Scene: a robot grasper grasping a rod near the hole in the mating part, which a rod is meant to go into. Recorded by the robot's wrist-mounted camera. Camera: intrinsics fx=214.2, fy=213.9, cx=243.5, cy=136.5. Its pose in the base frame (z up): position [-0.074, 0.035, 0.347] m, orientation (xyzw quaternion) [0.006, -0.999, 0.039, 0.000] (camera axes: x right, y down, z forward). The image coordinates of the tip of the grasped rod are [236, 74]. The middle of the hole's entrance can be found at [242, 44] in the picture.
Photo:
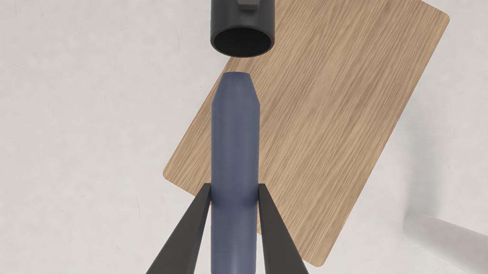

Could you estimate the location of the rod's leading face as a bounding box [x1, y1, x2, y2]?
[222, 71, 249, 76]
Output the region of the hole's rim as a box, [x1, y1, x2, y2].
[213, 27, 271, 56]
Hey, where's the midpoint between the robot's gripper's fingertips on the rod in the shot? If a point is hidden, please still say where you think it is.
[234, 188]
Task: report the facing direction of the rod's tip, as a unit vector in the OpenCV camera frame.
[0.02, -0.99, -0.11]
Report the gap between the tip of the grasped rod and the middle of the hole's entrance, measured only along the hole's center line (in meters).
0.011 m
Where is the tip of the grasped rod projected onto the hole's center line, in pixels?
[242, 62]
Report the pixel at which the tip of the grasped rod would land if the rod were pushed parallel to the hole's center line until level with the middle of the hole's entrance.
[236, 58]
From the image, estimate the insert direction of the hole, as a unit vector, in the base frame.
[0.00, -1.00, 0.01]
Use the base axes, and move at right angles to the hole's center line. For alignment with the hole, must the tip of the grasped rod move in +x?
No
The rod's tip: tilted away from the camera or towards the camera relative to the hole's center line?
Towards
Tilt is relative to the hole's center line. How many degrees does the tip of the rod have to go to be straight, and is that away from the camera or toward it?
10°, away from the camera
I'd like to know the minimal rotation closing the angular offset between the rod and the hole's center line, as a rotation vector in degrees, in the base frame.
[10, 0, 0]
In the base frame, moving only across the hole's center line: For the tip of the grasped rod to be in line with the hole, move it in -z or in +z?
+z
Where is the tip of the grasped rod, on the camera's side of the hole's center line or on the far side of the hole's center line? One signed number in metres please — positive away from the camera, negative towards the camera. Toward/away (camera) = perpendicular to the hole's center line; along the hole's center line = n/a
0.018
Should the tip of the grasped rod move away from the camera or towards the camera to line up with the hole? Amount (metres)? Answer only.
Towards, 0.018 m
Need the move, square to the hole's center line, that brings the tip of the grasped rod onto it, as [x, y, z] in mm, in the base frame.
[-4.0, 0.1, 18.0]
